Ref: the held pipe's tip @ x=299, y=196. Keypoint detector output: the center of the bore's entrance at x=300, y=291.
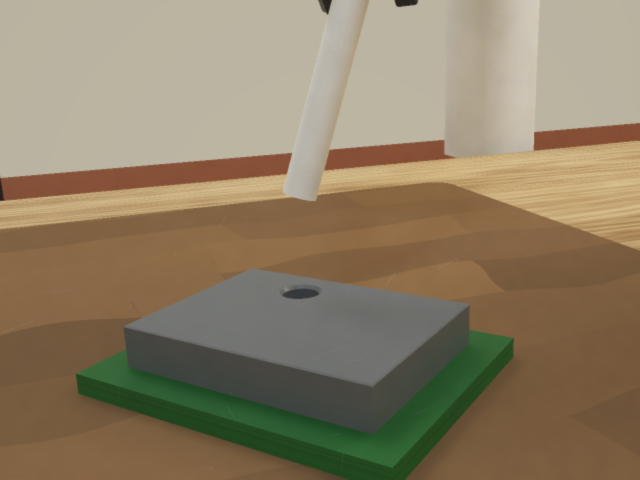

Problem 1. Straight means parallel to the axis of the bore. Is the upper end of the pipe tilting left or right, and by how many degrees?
Right, 17 degrees
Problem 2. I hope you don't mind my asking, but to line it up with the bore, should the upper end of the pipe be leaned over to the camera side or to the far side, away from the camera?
Camera side
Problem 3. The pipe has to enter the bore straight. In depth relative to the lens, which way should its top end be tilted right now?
Toward the lens
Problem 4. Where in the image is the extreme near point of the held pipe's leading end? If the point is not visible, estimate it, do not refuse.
x=299, y=198
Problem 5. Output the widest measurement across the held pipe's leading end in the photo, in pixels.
34 px
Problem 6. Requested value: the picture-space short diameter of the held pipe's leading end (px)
5 px
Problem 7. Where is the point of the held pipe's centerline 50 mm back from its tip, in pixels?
x=342, y=30
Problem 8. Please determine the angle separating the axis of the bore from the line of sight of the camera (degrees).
71 degrees
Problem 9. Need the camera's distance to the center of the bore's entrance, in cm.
23.9 cm
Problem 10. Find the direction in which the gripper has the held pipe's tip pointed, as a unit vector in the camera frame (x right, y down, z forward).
[-0.26, 0.94, 0.20]
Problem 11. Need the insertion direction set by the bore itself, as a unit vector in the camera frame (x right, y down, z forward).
[0.03, 0.96, 0.28]
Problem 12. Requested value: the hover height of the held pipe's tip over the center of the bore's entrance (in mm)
31 mm
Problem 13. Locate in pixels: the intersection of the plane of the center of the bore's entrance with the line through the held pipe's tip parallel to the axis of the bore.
x=303, y=291
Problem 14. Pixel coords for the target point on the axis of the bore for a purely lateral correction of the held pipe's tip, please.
x=296, y=196
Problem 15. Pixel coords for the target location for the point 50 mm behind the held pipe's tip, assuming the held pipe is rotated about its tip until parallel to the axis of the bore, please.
x=291, y=24
